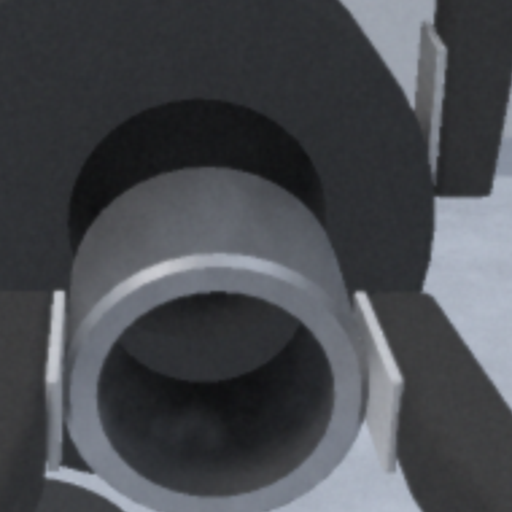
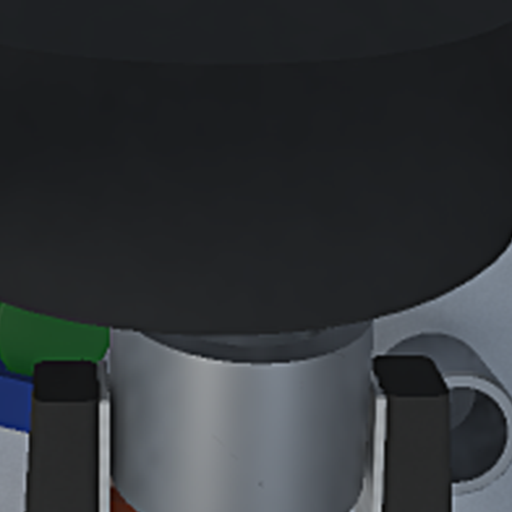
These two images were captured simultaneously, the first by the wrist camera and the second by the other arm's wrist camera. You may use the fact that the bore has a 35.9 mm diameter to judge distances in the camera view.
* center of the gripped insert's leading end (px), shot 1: (204, 291)
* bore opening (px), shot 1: (197, 222)
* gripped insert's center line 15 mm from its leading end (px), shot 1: (210, 348)
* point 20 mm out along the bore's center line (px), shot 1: (206, 282)
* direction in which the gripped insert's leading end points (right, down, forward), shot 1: [0.02, -0.39, 0.92]
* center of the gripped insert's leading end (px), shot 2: (241, 292)
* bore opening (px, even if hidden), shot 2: (246, 195)
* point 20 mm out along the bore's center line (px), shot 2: (243, 340)
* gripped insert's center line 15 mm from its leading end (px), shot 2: (237, 394)
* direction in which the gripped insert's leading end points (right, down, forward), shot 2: [0.02, -0.97, -0.23]
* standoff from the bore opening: 15.1 mm
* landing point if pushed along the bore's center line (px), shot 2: (244, 184)
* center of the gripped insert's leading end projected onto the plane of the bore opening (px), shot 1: (197, 246)
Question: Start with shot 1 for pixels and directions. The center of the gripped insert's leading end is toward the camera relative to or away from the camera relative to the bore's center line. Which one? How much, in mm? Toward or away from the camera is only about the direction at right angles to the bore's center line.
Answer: 3.5 mm away
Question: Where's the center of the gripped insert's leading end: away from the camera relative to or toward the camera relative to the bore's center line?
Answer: away
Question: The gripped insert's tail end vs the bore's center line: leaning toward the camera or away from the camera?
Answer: away
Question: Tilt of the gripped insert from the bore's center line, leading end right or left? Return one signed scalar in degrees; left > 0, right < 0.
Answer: -1
